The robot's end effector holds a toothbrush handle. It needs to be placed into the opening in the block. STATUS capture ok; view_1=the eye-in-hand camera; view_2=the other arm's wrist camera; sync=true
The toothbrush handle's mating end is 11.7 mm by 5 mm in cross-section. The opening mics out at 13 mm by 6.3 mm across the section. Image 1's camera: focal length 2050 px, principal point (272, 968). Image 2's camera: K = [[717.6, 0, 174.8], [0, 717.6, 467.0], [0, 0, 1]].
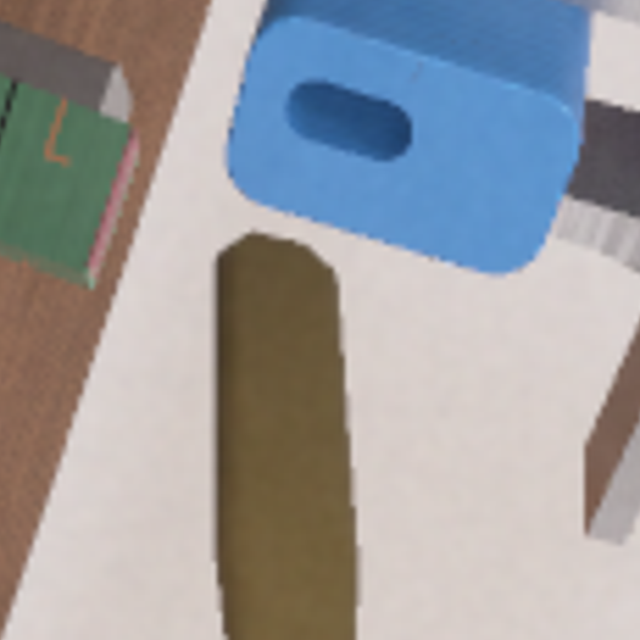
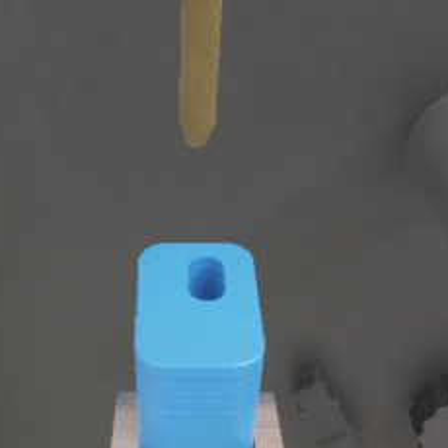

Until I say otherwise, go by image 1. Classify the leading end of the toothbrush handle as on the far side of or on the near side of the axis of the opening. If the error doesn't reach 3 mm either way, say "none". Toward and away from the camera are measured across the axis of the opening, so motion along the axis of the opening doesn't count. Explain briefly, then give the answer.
Image 1: leading end at (275, 251), opening at (349, 121)
Image 2: leading end at (196, 132), opening at (206, 278)
Let g be the gap along the axis, d the offset away from image 1's camera, and s the offset to the right in image 1
s ≈ -3.6 mm
In image 1 it looks 12.5 mm out along the axis: 0.47 g + 0.88 d + 0.02 s = 12.5
In image 2 it looks 21.0 mm out along the axis: 0.83 g - 0.04 d - 0.56 s = 21.0
Solving: g = 23.0 mm, d = 2.0 mm
Final answer: none

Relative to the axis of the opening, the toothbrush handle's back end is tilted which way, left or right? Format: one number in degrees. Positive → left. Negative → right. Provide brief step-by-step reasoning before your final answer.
Leading end at (275, 251)
50 mm back along its center line: (289, 616)
If it were straight, that would be at (178, 595)
The difference has a component of 112.3 px right
At about 13.0 px/mm, that's 112.3 / 13.0 = 8.6 mm
Its back end leans asin(8.6 / 50) = 10° that way, so its leading end points left
Final answer: -10
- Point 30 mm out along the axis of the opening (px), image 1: (307, 284)
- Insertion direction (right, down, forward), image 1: [0.15, -0.75, 0.64]
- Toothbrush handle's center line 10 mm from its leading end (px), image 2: (198, 66)
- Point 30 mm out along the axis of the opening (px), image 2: (213, 93)
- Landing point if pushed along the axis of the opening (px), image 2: (193, 266)
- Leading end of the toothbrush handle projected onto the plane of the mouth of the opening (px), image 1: (309, 129)

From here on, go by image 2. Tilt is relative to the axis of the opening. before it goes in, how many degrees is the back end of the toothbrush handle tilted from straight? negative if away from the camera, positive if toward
+10°

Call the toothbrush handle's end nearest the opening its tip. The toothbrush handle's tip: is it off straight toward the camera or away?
Away, by 10°.
